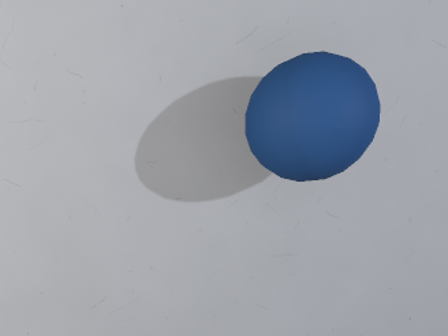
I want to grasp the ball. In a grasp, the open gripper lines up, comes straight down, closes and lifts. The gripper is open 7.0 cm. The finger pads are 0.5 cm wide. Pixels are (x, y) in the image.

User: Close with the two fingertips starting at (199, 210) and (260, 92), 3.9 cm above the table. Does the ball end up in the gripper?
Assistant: No
